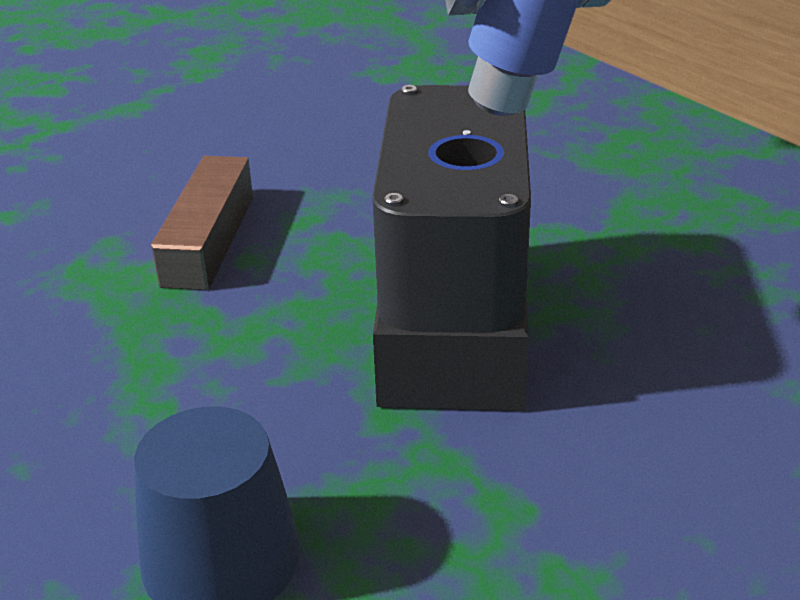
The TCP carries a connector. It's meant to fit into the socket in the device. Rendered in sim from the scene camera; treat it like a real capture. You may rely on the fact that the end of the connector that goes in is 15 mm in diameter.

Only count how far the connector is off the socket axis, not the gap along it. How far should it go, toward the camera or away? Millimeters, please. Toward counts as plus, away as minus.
-5.8 mm

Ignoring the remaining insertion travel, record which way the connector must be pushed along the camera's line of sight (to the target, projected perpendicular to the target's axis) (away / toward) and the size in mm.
Away, 5.8 mm

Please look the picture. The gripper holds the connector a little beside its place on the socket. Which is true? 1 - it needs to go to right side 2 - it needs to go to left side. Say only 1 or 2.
2

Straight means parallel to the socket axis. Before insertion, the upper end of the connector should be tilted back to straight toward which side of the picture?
Left

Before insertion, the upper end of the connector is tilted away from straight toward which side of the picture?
Right
